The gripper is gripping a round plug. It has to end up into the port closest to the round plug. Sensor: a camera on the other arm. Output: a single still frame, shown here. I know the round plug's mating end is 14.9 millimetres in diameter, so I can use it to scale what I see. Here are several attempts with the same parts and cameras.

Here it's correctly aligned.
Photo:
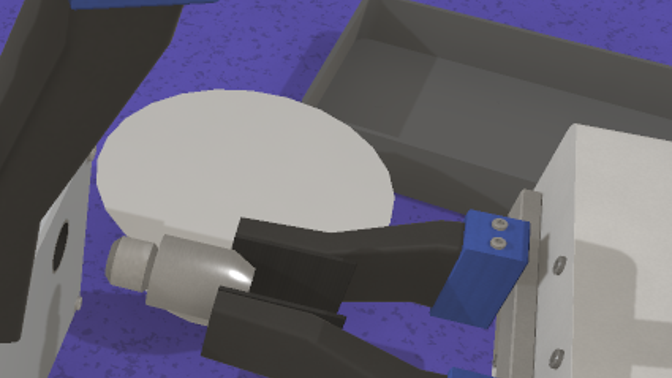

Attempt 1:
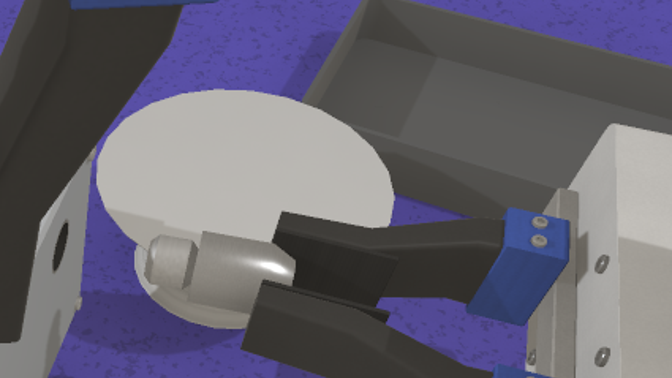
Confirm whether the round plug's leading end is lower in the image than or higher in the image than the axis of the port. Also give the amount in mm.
Higher, 2.8 mm
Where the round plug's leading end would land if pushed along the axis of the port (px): (63, 237)

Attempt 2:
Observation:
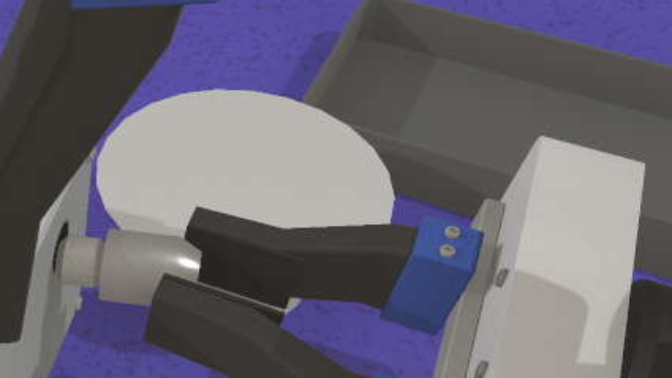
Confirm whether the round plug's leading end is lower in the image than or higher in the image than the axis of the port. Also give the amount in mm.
Lower, 3.6 mm
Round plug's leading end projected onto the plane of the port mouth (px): (56, 258)

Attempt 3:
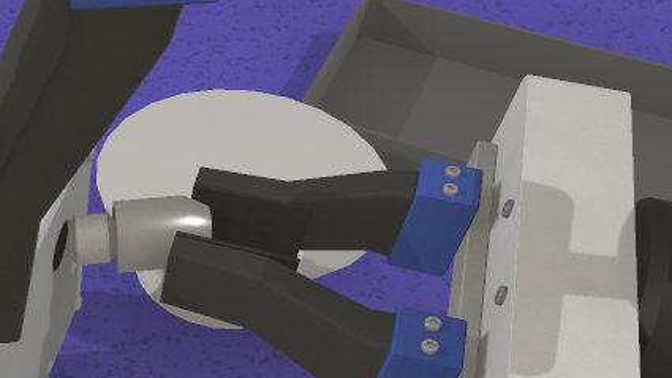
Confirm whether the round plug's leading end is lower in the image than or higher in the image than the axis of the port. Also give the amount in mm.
Higher, 2.2 mm
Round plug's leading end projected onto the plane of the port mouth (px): (61, 239)

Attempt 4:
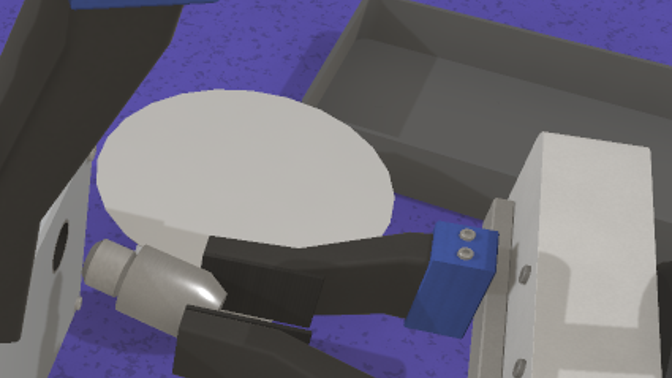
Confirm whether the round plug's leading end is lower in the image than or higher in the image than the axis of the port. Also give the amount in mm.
Lower, 1.5 mm
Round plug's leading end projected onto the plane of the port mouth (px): (60, 251)

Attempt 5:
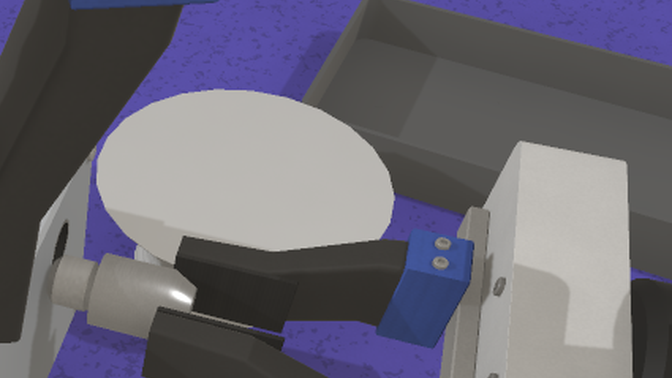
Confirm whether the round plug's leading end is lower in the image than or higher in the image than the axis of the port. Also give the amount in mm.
Lower, 9.4 mm
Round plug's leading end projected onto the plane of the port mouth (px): (47, 276)

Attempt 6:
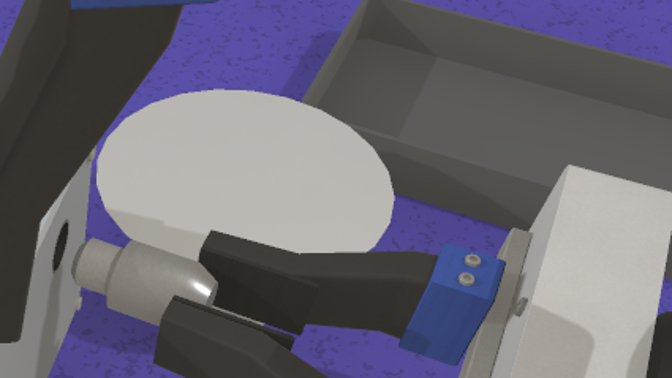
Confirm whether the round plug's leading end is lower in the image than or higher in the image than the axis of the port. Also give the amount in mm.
Lower, 2.4 mm
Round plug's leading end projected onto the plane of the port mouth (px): (59, 254)

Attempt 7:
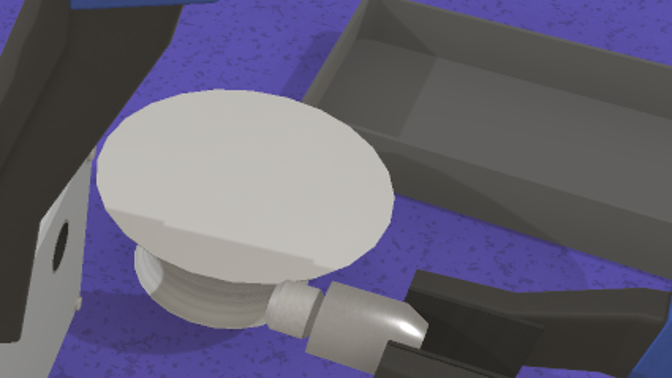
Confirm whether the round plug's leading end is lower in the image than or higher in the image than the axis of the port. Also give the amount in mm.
Lower, 1.2 mm
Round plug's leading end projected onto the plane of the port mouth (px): (60, 250)
